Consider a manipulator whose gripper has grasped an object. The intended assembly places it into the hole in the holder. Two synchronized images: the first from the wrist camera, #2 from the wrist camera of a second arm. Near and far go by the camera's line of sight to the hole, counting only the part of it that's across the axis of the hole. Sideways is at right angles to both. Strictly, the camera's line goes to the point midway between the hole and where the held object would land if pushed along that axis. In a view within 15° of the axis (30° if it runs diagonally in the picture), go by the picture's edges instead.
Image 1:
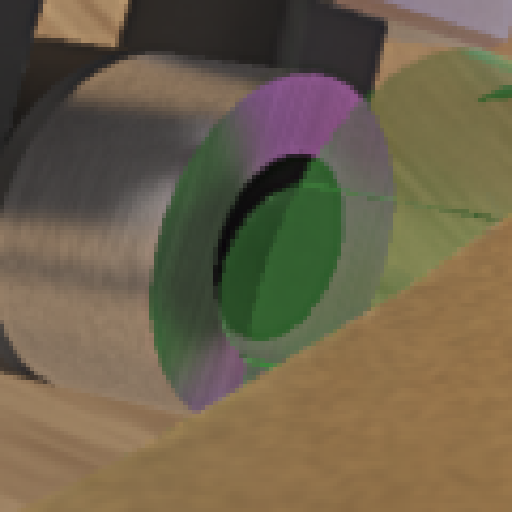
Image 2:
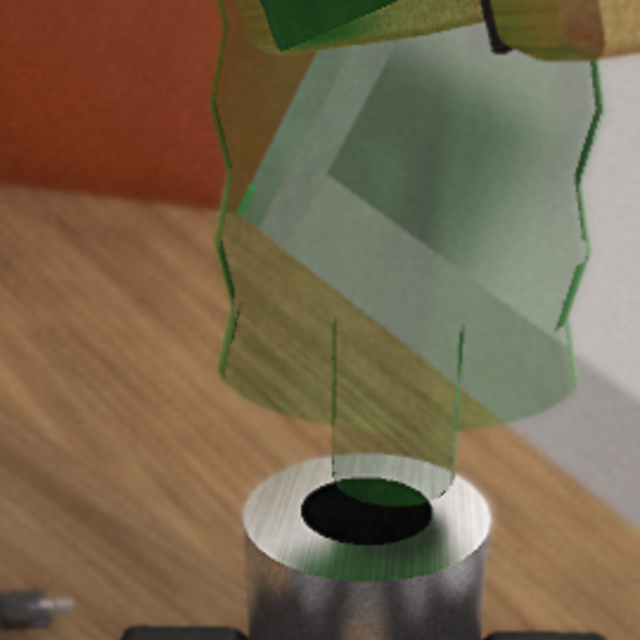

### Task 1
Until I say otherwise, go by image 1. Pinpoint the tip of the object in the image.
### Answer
[282, 272]

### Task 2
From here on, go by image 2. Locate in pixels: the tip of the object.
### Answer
[392, 477]

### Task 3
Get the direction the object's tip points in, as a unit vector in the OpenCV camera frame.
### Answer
[-0.02, 0.95, 0.30]

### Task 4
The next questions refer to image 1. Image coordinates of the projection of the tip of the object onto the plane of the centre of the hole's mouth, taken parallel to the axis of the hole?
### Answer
[251, 267]

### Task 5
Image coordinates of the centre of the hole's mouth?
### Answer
[282, 245]

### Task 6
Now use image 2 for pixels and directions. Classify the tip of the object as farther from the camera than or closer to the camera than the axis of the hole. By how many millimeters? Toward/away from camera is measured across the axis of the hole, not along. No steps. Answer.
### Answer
Farther, 1 mm

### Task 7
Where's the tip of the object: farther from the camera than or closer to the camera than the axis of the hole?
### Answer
Farther

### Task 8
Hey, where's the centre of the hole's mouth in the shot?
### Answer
[366, 508]

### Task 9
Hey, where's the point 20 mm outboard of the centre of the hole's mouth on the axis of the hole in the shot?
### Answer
[370, 280]

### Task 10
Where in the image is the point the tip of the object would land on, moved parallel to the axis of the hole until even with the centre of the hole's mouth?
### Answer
[392, 501]

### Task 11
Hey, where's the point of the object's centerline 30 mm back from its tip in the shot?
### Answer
[405, 114]

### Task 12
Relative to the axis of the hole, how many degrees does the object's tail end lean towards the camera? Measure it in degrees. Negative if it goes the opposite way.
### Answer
-0.7

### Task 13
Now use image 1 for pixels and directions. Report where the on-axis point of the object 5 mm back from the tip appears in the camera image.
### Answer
[350, 286]
